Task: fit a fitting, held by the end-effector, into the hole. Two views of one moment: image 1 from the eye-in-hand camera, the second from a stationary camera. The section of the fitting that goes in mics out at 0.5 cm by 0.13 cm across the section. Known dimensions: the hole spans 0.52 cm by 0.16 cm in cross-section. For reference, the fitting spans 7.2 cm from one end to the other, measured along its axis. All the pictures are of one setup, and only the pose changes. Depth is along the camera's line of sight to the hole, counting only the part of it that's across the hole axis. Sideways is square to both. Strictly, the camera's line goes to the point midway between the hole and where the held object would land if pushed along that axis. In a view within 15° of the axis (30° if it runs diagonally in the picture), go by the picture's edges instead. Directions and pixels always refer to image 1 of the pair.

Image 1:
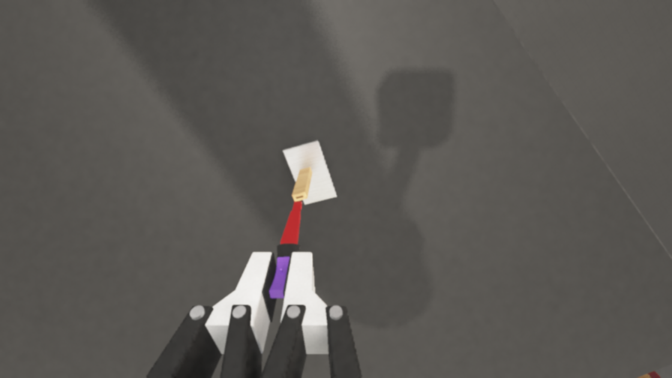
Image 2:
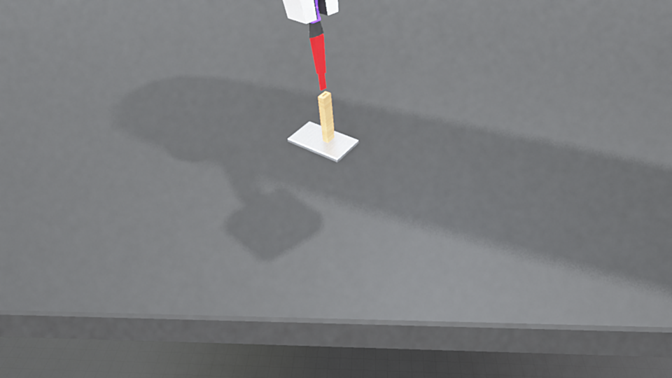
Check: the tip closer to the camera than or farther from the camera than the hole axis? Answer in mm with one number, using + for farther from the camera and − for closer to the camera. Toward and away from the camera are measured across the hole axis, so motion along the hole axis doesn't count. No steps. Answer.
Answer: +1.5
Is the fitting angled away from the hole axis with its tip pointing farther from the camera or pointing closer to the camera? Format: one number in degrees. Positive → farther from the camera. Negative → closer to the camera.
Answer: -1.7

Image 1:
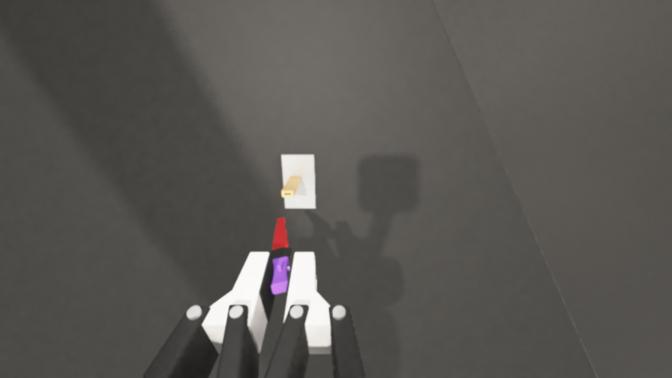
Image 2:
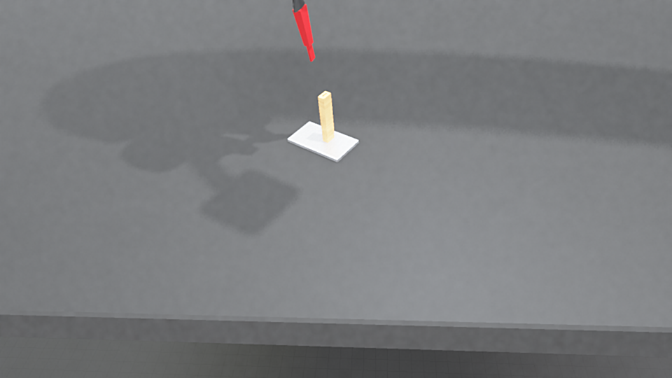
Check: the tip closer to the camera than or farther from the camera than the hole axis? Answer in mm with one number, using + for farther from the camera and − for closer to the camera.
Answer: +7.0
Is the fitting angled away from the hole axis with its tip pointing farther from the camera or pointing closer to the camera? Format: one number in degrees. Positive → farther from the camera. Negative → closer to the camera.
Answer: +6.3

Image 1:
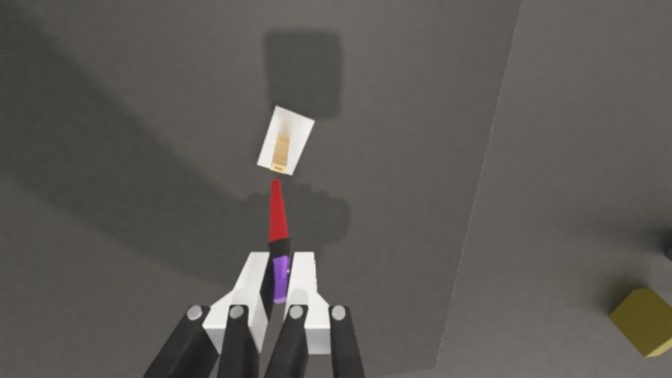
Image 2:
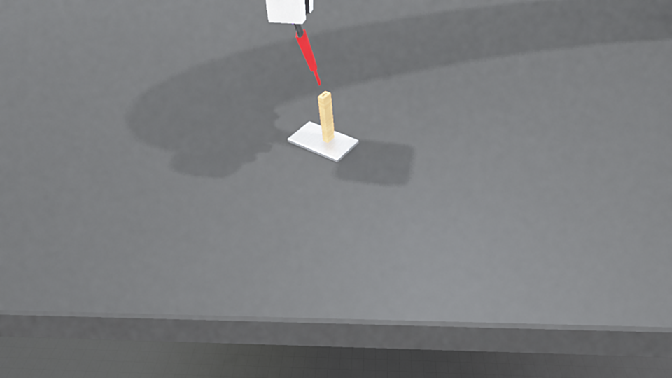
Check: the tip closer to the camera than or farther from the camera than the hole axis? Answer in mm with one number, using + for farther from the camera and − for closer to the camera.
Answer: +3.4
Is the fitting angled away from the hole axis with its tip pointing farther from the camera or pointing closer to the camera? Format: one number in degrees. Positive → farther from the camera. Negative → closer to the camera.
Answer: -9.8

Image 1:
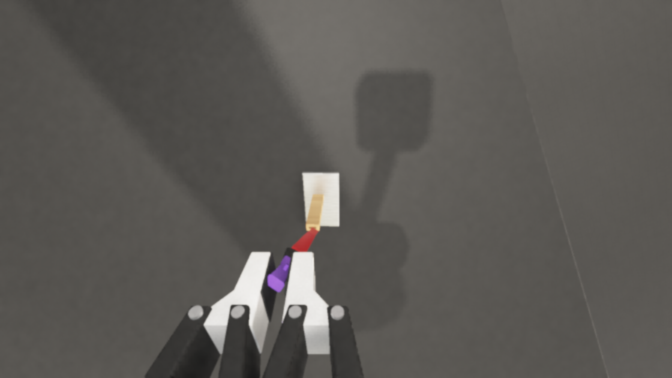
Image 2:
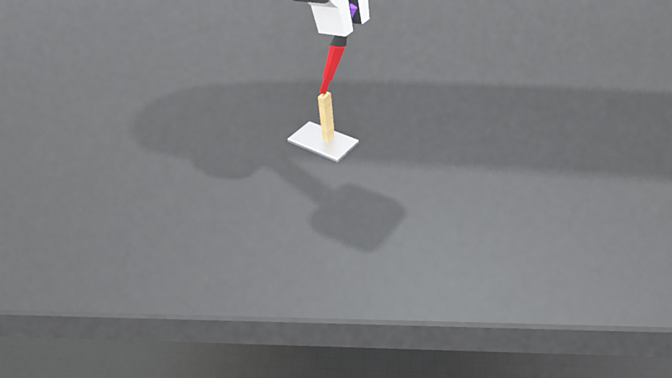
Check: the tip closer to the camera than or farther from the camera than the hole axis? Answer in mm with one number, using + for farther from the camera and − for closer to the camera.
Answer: -0.6
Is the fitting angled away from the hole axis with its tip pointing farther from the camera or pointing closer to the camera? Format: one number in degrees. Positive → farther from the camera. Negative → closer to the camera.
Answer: +17.5
